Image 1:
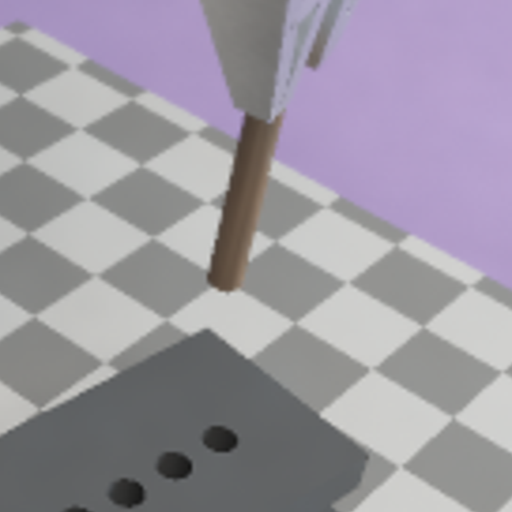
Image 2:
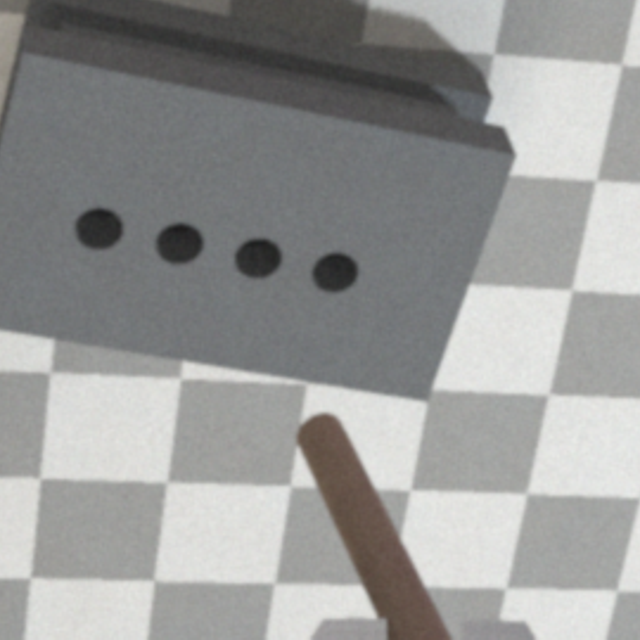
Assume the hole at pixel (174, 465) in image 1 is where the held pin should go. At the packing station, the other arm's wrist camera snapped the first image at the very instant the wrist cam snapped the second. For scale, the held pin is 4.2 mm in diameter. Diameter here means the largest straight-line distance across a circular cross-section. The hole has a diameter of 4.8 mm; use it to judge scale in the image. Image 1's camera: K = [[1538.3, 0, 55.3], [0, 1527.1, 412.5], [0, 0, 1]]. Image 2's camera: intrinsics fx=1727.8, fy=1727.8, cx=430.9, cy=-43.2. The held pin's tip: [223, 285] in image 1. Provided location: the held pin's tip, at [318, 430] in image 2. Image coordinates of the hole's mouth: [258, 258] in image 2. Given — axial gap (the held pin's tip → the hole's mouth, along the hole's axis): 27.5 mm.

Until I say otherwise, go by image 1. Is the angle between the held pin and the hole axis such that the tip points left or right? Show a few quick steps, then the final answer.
Tip at [223, 285]
10 mm back along its center line: [241, 208]
If it were straight, that would be at [237, 216]
The difference has a component of 2.7 px right
At about 9.12 px/mm, that's 2.7 / 9.12 = 0.3 mm
Its back end leans asin(0.3 / 10) = 2° that way, so its tip points left
Answer: left
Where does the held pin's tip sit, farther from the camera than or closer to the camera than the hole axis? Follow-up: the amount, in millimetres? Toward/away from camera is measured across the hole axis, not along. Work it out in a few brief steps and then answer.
Image 1: tip at [223, 285], hole at [174, 465]
Image 2: tip at [318, 430], hole at [258, 258]
Let g be the gap along the axis, d the offset away from image 1's camera, and s the offset to the right in image 1
s ≈ 1.6 mm
In image 1 it looks 21.4 mm out along the axis: 0.7 g + 0.72 d = 21.4
In image 2 it looks 3.5 mm across the axis (right is positive): 0.95 d + 0.31 s = 3.5
Solving: g = 27.3 mm, d = 3.2 mm
Answer: 3.2 mm farther
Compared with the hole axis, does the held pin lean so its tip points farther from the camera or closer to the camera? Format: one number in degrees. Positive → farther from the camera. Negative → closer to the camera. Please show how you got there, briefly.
If it were straight, the held pin would be seen about 51° from end-on
It's seen about 62° from end-on
Its back end leans 62 - 51 = 11° farther from the camera, so its tip points closer to the camera
Answer: -11
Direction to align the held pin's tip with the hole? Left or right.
left
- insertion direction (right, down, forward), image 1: [-0.08, 0.71, 0.70]
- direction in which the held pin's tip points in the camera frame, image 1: [-0.14, 0.82, 0.56]
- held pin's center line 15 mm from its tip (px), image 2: [370, 539]
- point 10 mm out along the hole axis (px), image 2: [264, 315]
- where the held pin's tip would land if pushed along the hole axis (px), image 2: [293, 258]
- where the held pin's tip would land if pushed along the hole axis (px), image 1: [189, 450]
